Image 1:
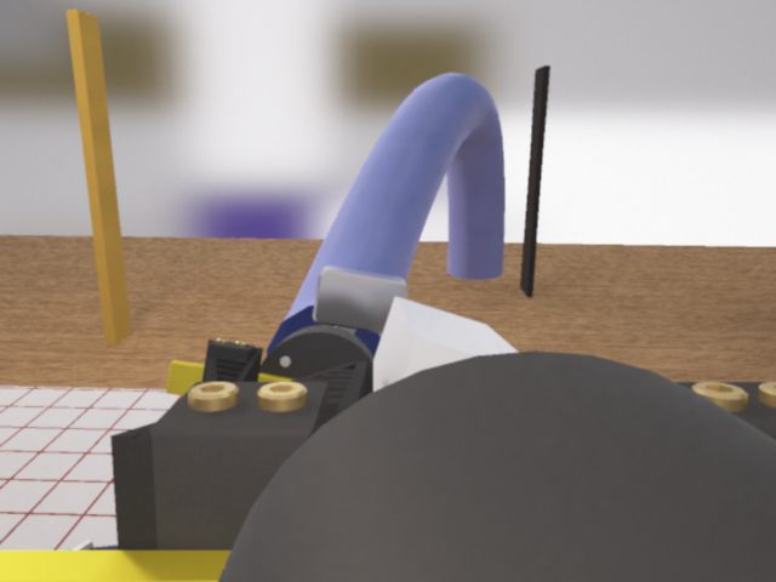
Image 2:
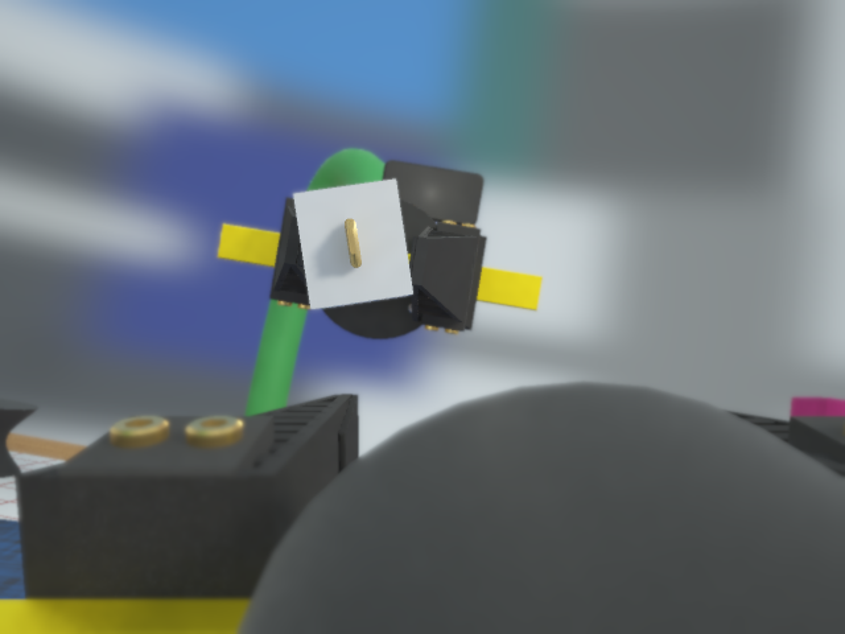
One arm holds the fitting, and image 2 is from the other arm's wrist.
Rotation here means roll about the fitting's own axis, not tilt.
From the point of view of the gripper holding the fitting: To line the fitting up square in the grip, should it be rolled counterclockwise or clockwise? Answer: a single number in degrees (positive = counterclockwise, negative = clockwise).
18
